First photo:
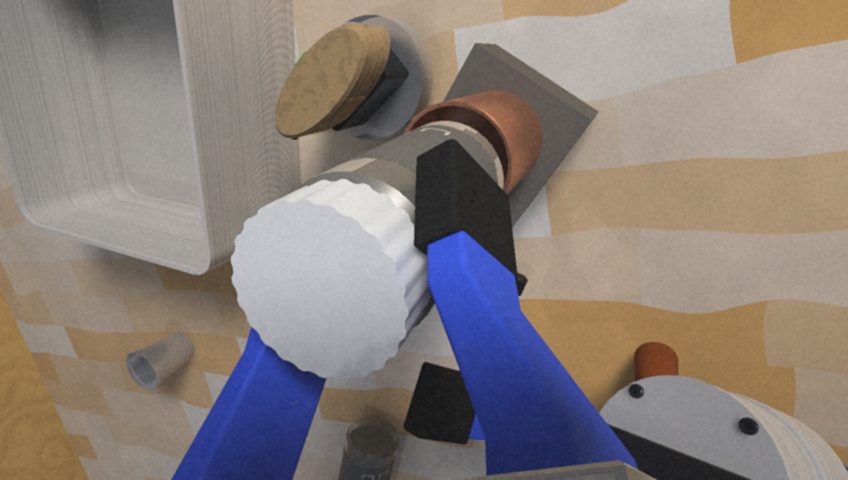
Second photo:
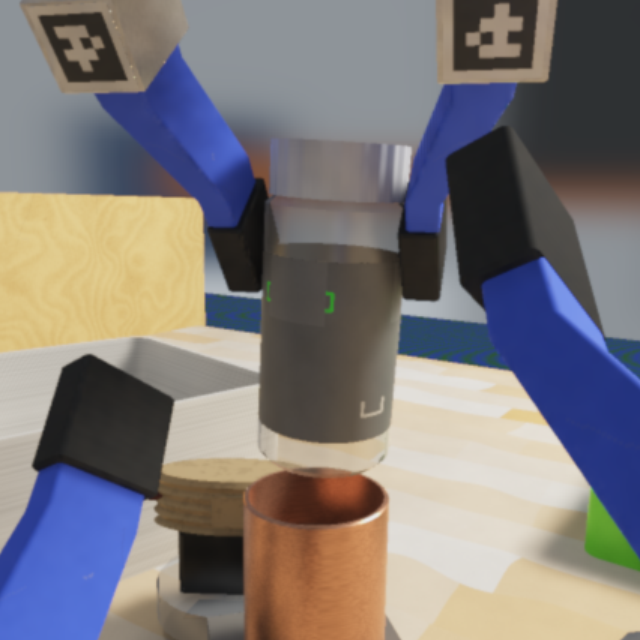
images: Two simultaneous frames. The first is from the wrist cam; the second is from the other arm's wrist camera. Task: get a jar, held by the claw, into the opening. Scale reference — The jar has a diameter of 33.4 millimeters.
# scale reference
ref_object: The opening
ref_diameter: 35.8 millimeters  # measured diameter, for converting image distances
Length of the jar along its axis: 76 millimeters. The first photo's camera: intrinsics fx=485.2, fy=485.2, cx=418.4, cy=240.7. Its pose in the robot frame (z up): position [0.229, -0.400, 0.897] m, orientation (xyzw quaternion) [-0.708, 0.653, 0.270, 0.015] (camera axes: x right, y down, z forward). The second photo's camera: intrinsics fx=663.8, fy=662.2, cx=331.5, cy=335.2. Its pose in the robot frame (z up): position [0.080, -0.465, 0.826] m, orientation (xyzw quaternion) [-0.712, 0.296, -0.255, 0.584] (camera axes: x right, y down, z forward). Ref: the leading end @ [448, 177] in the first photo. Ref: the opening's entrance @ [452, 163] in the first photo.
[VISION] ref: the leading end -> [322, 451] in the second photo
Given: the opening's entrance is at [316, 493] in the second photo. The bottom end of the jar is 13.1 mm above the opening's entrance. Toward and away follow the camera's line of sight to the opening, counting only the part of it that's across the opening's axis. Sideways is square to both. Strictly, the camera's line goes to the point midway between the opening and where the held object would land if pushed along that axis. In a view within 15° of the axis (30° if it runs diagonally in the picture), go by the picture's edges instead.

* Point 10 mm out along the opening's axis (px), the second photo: [317, 458]
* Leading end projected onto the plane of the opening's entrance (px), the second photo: [321, 499]
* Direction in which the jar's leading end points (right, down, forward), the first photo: [0.33, -0.36, 0.87]
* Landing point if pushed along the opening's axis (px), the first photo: [462, 168]
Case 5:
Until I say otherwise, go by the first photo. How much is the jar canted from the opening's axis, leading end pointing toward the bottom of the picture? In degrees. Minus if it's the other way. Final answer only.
-3
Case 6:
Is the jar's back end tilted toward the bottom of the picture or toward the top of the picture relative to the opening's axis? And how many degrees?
Down, 3°
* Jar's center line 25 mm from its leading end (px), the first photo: [420, 202]
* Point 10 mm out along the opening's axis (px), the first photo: [441, 169]
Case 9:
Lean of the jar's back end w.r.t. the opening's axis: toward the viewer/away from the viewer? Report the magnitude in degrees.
Toward, 3°
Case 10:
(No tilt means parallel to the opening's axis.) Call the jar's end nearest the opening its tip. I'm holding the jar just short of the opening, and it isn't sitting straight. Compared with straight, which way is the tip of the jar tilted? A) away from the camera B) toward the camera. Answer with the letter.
A
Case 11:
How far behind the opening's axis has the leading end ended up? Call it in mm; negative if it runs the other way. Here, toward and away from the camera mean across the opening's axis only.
-2.0
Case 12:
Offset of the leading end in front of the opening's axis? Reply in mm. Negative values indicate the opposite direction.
2.0
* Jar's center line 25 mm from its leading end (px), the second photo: [328, 357]
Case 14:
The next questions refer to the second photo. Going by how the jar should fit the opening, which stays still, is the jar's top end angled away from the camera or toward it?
The top end is angled 4 degrees toward the camera.
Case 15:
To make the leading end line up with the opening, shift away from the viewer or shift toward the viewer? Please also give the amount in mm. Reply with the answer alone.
Away, 3.3 mm
